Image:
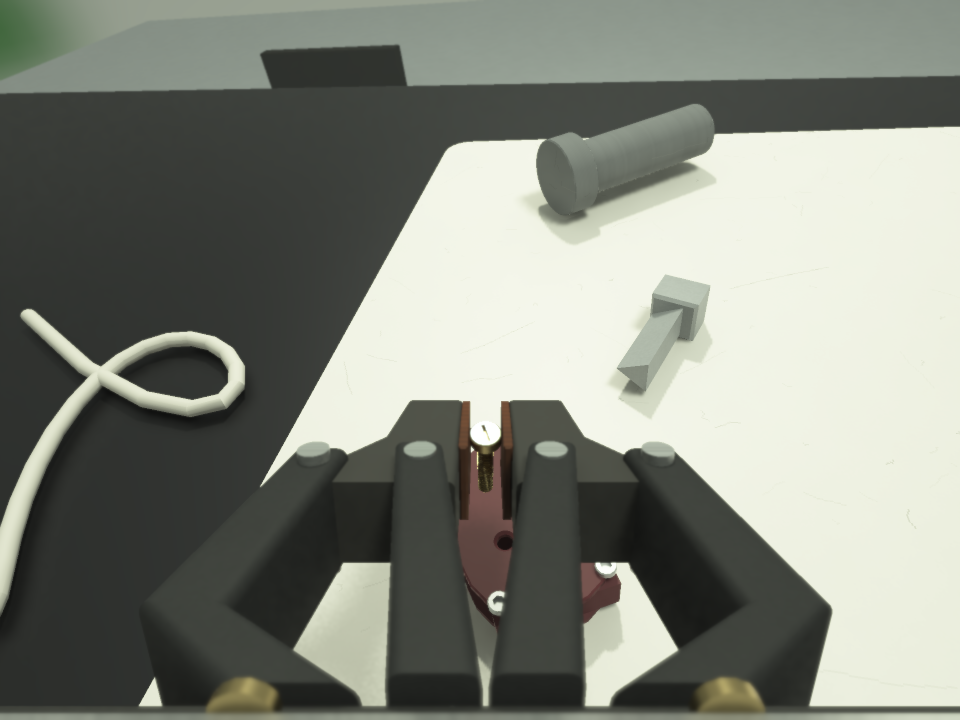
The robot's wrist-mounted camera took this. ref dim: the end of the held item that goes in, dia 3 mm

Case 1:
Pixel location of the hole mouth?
(505, 540)

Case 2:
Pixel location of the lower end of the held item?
(485, 486)

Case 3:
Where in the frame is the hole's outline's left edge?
(496, 542)

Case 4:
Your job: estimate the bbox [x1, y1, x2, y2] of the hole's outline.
[496, 533, 513, 548]

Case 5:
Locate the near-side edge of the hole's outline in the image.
(506, 548)

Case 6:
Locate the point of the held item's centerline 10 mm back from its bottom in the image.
(485, 456)

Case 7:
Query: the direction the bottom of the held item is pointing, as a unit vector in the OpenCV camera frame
[0.00, 0.71, 0.71]

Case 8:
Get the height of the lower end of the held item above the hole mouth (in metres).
0.024

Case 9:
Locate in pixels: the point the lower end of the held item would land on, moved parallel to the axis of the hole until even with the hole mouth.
(497, 548)

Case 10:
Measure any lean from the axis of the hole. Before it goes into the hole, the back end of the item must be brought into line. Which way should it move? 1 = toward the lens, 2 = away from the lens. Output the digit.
2

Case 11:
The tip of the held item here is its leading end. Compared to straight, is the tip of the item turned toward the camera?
No

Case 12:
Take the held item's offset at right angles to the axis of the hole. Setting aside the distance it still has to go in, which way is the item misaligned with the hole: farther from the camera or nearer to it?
Nearer

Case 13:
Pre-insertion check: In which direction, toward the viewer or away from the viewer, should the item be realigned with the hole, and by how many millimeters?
Away from the viewer, 1 mm

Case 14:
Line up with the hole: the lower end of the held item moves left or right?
Right
